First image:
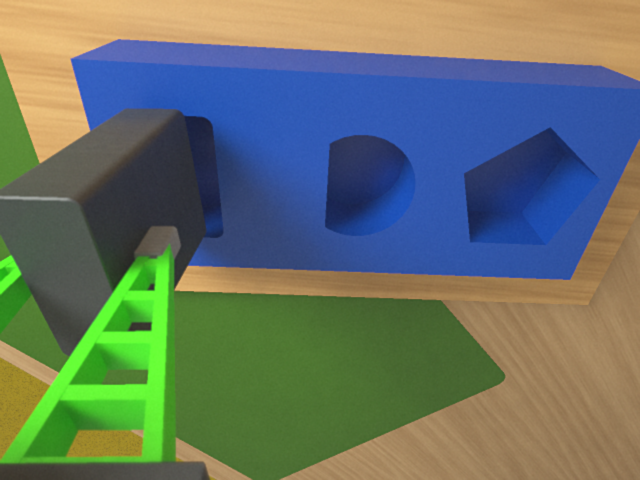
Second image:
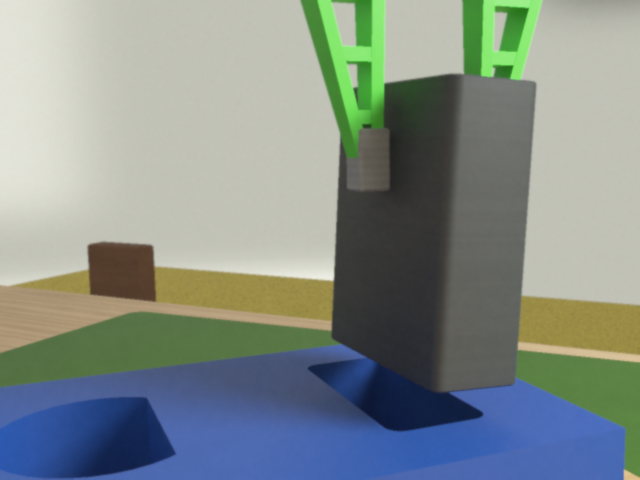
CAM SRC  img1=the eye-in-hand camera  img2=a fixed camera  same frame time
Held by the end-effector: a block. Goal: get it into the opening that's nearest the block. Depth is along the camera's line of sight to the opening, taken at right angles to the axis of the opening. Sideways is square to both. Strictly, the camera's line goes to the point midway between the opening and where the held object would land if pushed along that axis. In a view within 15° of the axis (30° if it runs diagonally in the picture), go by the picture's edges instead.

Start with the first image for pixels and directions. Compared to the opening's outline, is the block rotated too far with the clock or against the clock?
against
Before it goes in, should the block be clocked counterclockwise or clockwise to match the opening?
clockwise
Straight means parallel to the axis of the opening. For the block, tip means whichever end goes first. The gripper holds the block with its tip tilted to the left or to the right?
The tip is tilted to the right.
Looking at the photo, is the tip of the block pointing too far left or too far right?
It's pointing too far right.
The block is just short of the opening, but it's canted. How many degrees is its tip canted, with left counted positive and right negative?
-3°
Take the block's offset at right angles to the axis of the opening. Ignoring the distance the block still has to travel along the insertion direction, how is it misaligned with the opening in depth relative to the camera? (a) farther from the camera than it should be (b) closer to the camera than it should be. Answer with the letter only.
b
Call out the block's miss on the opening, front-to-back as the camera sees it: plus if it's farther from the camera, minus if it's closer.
-2.3 mm
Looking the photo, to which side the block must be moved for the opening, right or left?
Right
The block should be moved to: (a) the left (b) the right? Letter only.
b
